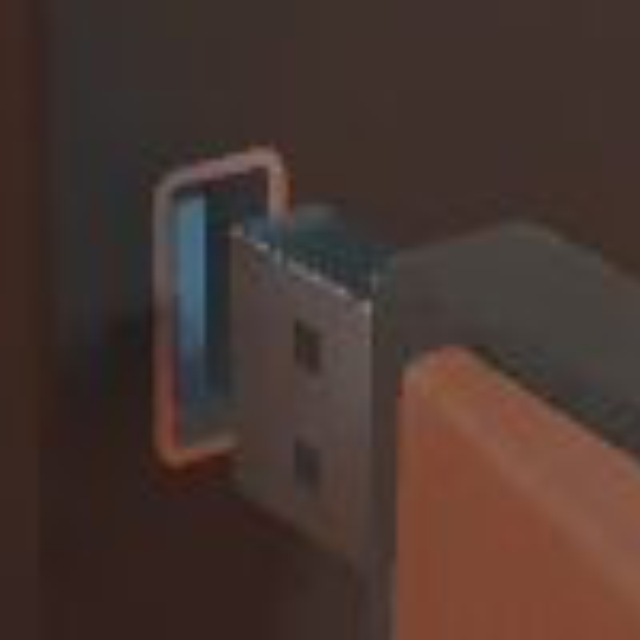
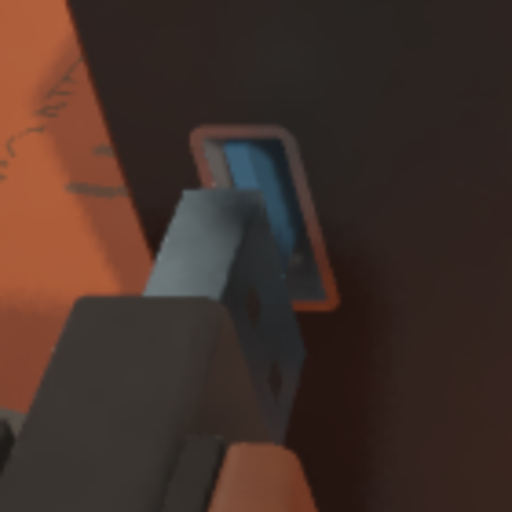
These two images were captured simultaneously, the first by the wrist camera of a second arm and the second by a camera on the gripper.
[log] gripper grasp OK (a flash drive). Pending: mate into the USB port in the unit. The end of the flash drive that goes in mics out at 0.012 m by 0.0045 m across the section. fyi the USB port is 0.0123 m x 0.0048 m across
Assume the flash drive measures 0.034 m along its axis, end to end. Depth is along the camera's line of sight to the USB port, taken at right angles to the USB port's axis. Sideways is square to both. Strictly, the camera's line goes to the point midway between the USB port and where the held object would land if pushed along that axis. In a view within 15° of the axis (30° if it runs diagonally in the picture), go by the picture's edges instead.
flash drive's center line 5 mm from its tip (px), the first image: (342, 387)
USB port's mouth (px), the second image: (266, 222)
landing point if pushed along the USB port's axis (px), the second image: (265, 221)
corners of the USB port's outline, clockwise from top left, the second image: (200, 136), (281, 136), (328, 301), (252, 300)
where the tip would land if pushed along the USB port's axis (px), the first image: (219, 305)

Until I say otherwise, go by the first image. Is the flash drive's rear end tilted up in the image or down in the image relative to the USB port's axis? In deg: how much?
3 degrees up
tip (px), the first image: (273, 345)
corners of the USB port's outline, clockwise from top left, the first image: (168, 187), (268, 162), (267, 422), (171, 450)
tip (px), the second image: (246, 273)
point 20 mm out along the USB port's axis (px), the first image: (484, 500)

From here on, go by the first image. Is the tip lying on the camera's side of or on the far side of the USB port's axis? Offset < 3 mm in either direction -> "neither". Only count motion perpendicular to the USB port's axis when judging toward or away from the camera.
neither

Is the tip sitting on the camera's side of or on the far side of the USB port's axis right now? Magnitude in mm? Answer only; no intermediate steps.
0 mm
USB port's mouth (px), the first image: (219, 307)
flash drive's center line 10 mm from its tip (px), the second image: (205, 401)
